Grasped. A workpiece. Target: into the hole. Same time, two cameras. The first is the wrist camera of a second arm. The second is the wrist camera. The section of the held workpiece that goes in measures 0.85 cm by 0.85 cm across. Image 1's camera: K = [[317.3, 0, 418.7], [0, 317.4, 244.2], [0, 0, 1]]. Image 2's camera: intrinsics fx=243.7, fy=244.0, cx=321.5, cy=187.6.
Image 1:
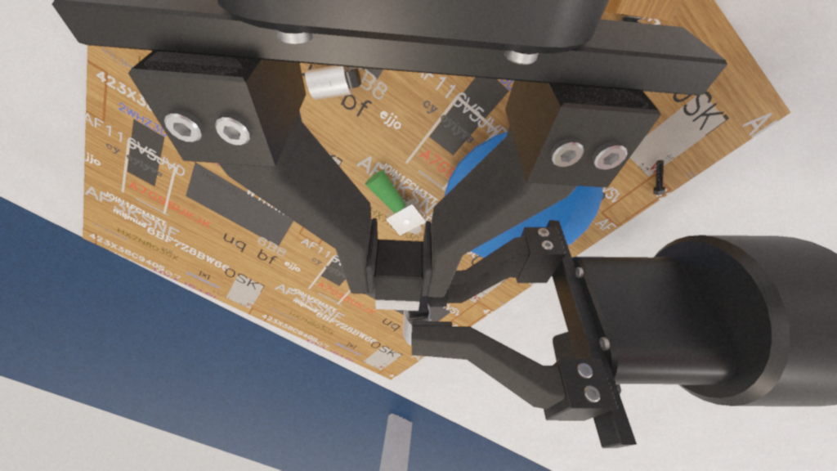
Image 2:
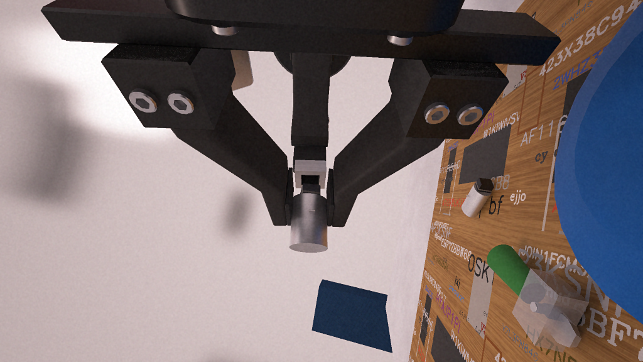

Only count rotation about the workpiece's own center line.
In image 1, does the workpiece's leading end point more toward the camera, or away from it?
toward
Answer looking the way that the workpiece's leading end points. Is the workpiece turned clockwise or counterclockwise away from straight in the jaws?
clockwise
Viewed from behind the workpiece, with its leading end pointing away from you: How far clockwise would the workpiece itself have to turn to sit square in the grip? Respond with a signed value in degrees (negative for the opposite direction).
-9.6
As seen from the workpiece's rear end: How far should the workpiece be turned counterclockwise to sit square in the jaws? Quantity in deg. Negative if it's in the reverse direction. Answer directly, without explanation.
9.6
